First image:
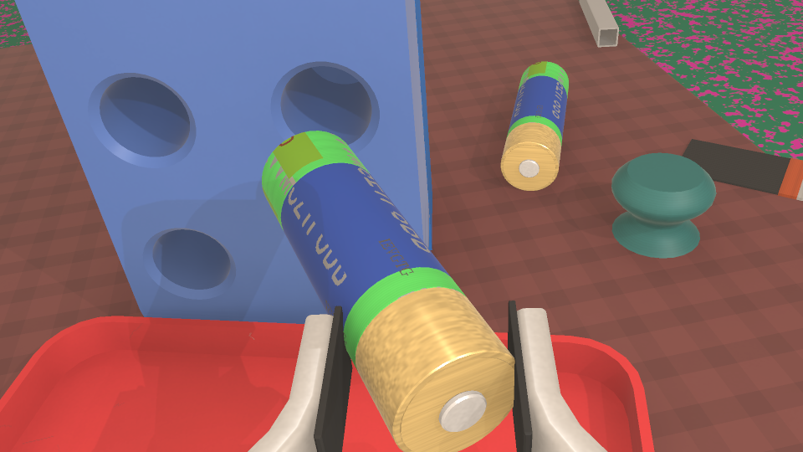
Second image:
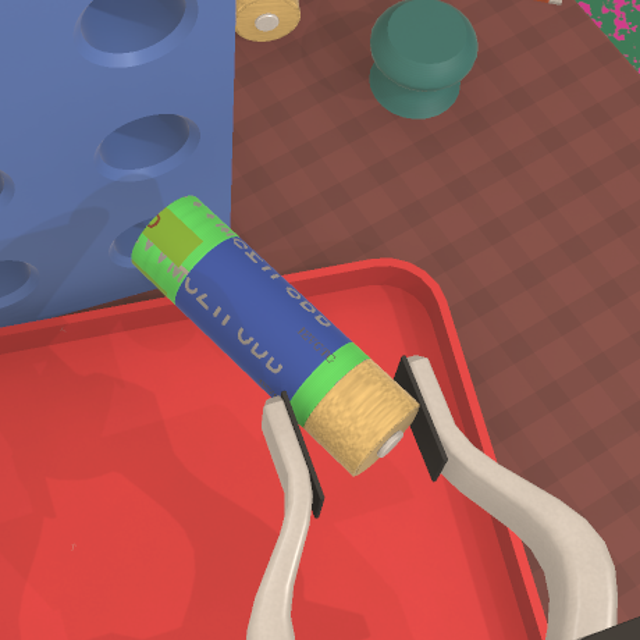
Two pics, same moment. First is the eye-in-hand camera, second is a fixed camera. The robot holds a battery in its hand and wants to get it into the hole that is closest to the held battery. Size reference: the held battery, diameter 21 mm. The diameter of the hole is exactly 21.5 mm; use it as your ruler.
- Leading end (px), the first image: (308, 174)
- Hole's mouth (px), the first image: (325, 112)
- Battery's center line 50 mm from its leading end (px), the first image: (403, 320)
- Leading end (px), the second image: (164, 230)
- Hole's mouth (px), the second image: (147, 149)
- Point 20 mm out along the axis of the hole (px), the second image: (172, 221)
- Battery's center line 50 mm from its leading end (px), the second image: (321, 378)
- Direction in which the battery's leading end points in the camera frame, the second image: [-0.70, -0.67, 0.24]
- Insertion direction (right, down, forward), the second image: [-0.31, -0.88, 0.36]
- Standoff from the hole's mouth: 19.0 mm
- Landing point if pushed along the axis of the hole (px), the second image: (140, 162)
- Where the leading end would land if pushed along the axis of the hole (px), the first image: (320, 131)
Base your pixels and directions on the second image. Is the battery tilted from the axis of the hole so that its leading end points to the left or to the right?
Left
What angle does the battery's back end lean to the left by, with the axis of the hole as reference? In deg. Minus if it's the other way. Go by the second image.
-26
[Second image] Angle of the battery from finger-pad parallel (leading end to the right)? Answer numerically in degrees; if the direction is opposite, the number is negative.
-26
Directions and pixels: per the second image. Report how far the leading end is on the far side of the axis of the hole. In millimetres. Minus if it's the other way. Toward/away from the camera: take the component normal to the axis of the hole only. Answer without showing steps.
4.4
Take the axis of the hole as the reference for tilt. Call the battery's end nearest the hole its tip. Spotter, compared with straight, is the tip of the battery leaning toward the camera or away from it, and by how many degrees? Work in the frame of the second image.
Toward the camera, 5°
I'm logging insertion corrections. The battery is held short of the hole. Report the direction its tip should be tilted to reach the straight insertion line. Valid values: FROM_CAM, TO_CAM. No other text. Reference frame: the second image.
FROM_CAM
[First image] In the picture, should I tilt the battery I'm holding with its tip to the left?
No
